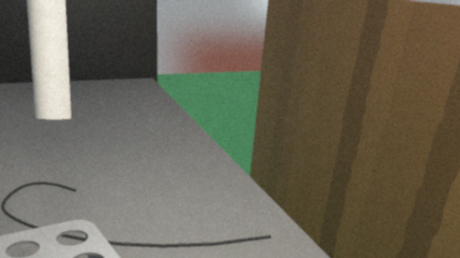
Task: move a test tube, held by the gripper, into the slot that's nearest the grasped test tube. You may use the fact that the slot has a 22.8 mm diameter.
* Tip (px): (53, 119)
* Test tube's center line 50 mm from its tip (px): (48, 34)
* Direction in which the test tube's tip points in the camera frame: [-0.02, 0.95, 0.30]
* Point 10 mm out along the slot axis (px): (70, 225)
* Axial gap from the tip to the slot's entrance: 85.0 mm
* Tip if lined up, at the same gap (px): (58, 121)
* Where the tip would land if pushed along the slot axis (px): (67, 235)

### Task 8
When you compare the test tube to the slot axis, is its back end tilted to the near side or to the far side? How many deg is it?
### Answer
Far side, 13°

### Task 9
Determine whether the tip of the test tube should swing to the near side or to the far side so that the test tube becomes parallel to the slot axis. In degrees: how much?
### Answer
Far side, 13°

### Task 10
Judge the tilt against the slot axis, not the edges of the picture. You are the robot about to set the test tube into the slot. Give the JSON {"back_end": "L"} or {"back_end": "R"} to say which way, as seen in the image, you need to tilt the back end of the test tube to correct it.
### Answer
{"back_end": "L"}

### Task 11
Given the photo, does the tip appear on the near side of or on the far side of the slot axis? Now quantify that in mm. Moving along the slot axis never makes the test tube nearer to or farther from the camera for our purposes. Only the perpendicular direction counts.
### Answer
Far side, 4.4 mm

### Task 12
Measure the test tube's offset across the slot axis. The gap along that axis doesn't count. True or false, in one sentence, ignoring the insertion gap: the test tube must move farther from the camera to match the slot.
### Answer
False, it must not move farther from the camera.
